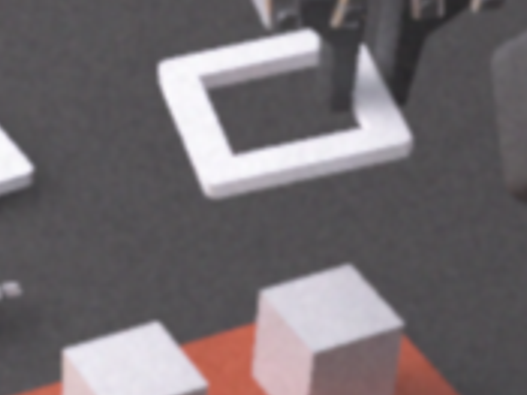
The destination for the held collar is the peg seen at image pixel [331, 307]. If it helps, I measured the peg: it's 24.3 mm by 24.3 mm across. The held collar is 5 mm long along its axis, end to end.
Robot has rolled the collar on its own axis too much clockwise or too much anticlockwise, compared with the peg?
clockwise
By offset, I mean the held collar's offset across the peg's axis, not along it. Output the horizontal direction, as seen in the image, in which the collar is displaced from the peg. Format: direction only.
left
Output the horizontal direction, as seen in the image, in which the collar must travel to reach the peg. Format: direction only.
right
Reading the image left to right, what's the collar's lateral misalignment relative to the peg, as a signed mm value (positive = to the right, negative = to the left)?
-17 mm
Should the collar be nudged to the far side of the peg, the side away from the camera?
No
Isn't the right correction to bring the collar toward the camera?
Yes
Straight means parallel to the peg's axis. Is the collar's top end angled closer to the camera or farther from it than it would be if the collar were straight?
It's angled closer to the camera.
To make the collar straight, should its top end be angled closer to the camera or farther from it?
It should be angled farther from the camera.
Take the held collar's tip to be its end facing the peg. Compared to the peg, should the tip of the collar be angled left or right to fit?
Left.
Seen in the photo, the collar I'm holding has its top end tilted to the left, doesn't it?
Yes
